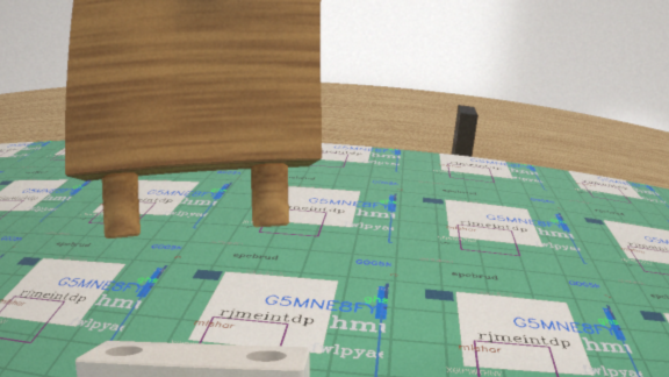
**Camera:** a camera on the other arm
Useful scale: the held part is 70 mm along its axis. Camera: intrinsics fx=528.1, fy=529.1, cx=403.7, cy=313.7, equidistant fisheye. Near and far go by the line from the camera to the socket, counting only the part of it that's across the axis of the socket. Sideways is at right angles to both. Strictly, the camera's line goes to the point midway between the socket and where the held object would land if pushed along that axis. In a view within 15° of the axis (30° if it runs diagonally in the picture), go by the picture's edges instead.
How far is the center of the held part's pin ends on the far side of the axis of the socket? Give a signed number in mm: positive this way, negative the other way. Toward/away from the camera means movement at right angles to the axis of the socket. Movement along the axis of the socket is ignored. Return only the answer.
4.2

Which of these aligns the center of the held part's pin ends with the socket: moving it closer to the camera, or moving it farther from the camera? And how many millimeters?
Closer, 4.2 mm

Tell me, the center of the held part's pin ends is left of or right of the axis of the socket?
Right

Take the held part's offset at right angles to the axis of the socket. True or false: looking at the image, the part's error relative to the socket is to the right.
True

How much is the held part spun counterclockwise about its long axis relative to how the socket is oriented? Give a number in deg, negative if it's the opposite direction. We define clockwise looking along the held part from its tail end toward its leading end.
14
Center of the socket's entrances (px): x=192, y=353
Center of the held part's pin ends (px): x=196, y=231
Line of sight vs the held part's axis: 89°
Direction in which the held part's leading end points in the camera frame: [0.02, 0.98, 0.19]
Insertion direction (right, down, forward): [-0.04, 0.98, 0.19]
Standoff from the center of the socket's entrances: 26.7 mm
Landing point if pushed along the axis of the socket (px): x=198, y=348
